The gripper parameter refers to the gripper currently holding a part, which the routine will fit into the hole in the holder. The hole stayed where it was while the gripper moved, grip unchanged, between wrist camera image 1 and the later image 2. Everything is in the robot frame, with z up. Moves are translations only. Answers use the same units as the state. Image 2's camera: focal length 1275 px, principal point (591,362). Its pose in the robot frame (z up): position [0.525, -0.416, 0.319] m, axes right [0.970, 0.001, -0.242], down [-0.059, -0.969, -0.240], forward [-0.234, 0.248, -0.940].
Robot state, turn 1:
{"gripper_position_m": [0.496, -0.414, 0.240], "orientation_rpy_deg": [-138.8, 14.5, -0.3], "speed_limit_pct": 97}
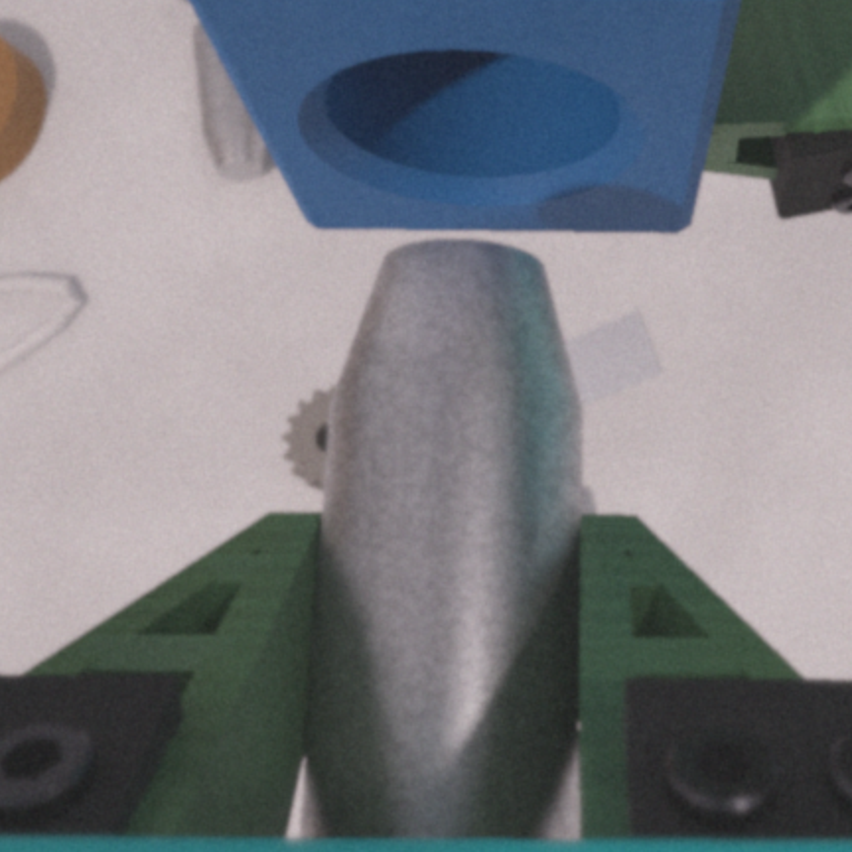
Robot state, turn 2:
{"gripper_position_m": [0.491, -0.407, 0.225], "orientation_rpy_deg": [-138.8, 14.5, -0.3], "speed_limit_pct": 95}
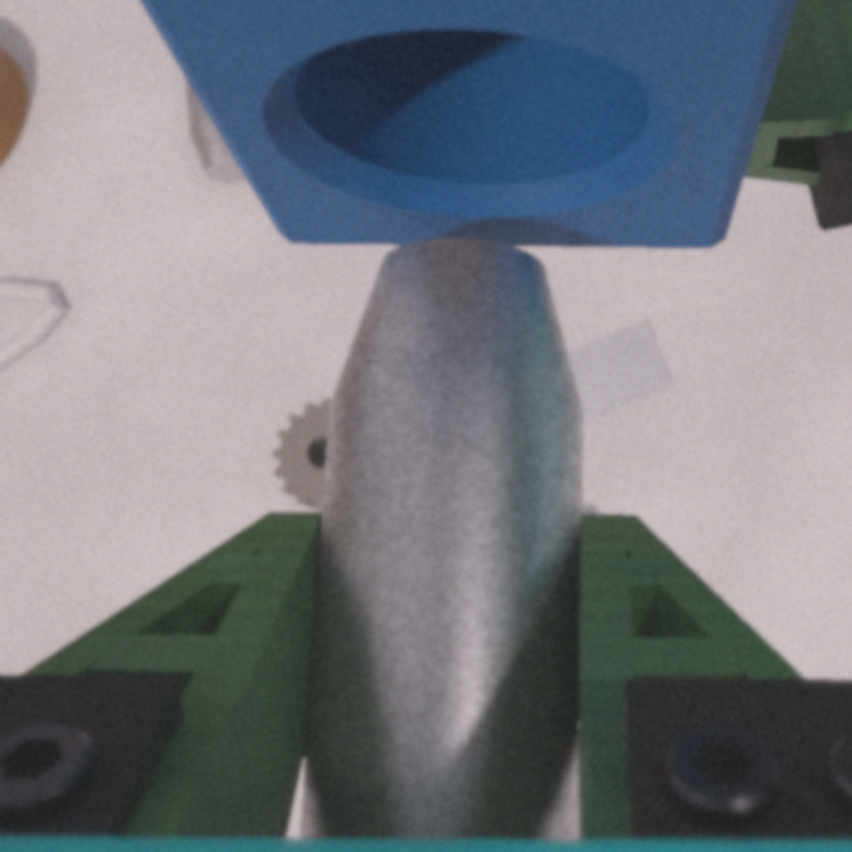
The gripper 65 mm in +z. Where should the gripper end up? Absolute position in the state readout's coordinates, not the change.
[0.491, -0.407, 0.290]
